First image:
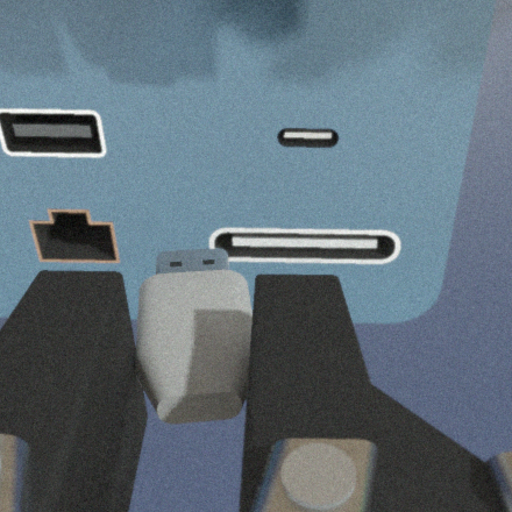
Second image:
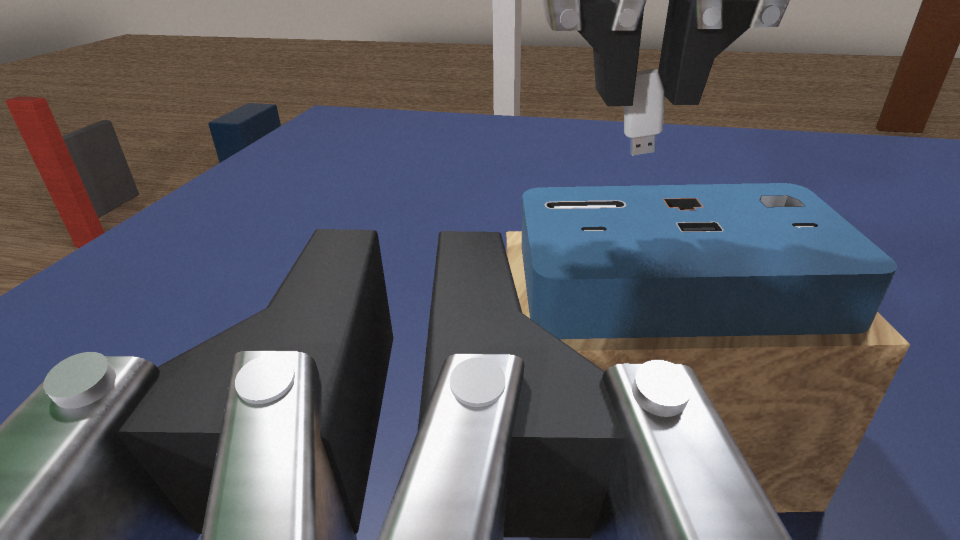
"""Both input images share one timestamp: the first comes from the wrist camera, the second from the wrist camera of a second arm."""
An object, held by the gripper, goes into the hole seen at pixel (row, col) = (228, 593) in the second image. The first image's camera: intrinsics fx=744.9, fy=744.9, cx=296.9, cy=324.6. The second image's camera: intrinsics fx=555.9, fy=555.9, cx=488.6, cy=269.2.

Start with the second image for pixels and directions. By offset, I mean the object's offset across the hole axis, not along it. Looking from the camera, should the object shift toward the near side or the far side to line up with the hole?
Near side
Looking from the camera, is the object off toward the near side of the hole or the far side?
Far side
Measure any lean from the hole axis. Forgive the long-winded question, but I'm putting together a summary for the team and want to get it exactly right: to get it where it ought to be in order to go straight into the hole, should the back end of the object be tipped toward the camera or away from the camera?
Away
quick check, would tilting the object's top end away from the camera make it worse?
no
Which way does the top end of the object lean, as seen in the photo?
Left
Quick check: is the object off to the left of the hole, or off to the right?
It's off to the right.
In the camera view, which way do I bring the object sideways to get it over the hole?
To the left
